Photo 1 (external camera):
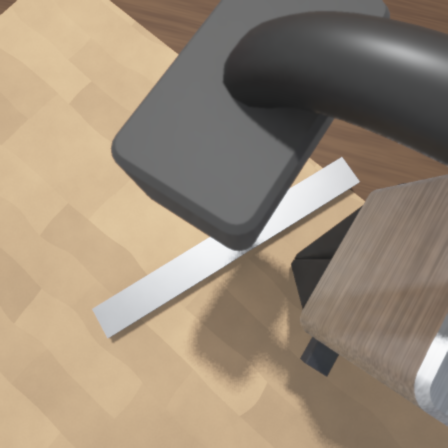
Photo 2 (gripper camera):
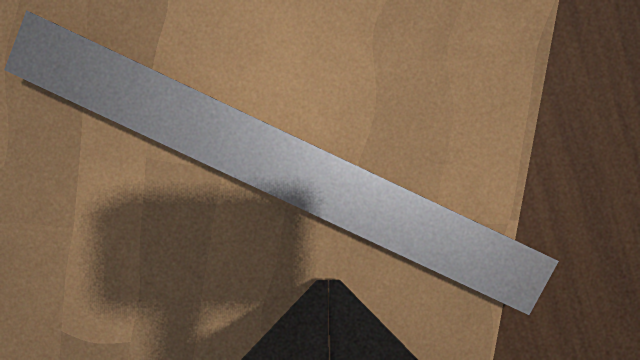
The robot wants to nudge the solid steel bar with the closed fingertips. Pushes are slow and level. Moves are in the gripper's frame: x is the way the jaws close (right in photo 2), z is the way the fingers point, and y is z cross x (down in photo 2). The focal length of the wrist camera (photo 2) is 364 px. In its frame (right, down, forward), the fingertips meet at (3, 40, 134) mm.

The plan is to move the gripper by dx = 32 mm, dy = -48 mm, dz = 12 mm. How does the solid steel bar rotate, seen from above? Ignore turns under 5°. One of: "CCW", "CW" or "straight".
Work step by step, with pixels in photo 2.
The push goes from (328, 289) to (417, 153).
In photo 2, it goes mostly up.
The center of mass is at (285, 165).
The push's line passes right of the center of mass.
Pushing up, right of the center of mass, turns it counterclockwise.
Answer: CCW

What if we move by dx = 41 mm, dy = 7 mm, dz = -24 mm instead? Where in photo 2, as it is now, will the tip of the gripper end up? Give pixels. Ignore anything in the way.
(462, 354)
